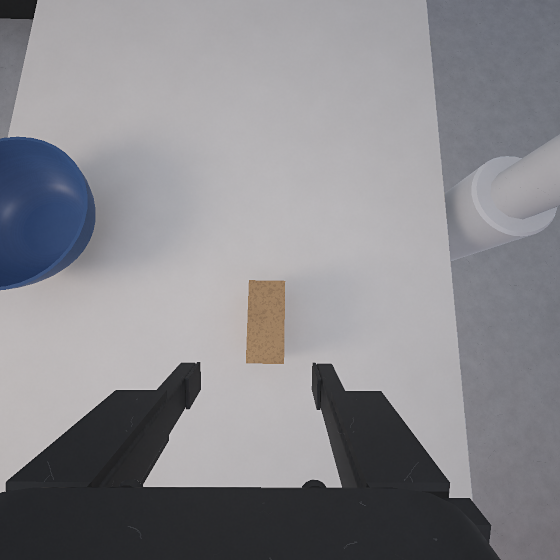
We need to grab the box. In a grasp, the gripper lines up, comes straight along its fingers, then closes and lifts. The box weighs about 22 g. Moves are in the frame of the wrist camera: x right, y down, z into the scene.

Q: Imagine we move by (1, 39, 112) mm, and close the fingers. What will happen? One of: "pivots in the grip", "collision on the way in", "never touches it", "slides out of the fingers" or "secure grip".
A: never touches it

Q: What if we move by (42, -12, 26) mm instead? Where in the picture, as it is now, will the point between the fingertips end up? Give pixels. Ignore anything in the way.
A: (332, 338)

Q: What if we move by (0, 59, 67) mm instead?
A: (265, 418)

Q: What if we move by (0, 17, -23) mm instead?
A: (250, 446)
